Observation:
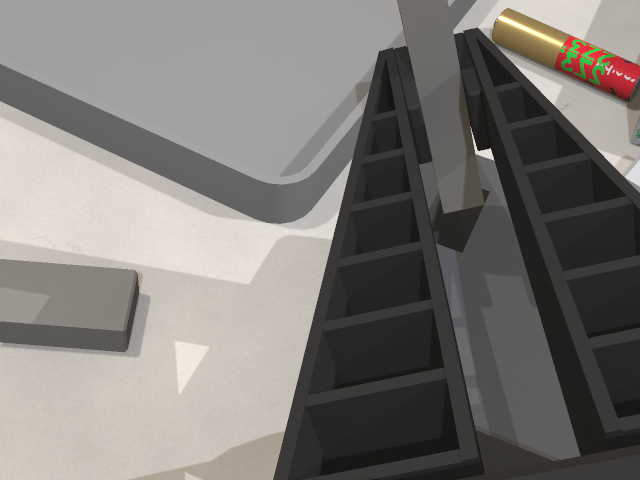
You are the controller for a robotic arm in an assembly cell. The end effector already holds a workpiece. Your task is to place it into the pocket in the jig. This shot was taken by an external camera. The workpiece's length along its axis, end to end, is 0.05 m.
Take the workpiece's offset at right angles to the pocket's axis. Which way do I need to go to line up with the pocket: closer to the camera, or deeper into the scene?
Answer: Deeper into the scene.
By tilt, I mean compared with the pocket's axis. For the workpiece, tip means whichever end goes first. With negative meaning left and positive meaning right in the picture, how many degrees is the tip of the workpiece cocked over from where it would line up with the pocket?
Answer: 20°
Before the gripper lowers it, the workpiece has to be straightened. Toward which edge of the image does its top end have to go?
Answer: Right
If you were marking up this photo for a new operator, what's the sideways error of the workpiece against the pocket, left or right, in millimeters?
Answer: Left, 0.7 mm
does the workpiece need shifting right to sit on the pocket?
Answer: yes
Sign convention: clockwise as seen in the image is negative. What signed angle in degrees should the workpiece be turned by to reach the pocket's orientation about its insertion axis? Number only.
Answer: -27
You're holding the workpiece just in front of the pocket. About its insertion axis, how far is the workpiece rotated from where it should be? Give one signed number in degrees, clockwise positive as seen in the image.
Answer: -27°
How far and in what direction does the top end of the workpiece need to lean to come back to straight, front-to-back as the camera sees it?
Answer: 3° toward the camera
